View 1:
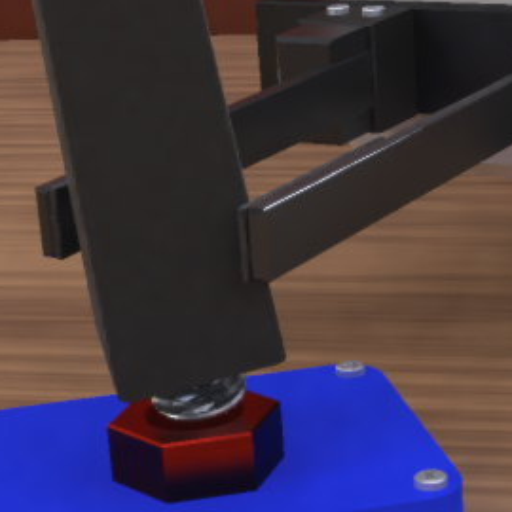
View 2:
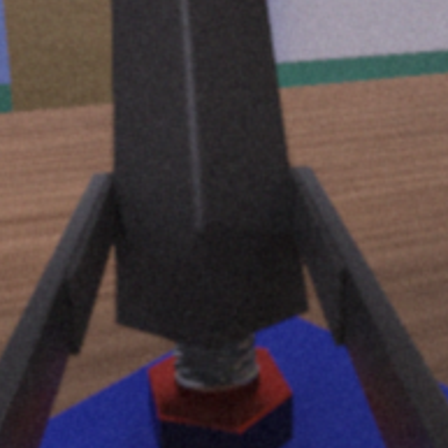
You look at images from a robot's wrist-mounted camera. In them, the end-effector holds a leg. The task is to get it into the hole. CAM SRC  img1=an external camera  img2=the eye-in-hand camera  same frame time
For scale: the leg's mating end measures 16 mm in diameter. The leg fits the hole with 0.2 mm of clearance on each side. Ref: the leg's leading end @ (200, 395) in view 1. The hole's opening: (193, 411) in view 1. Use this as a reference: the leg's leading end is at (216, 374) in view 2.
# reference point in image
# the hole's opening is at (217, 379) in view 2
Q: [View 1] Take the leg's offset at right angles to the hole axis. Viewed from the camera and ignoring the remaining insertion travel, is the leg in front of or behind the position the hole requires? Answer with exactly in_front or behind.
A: behind
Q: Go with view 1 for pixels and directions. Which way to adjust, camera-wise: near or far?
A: Near.
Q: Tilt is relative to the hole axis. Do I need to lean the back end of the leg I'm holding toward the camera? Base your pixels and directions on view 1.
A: No.
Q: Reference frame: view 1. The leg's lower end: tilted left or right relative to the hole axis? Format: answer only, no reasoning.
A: right
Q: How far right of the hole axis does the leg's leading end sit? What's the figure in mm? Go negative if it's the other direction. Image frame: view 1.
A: +1.3
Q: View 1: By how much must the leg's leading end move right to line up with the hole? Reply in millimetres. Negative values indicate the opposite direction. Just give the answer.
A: -1.3
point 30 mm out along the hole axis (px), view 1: (177, 232)
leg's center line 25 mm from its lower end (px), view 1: (171, 262)
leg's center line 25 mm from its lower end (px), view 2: (206, 239)
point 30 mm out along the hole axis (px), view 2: (213, 230)
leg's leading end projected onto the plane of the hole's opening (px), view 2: (216, 385)
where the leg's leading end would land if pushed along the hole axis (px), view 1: (201, 408)
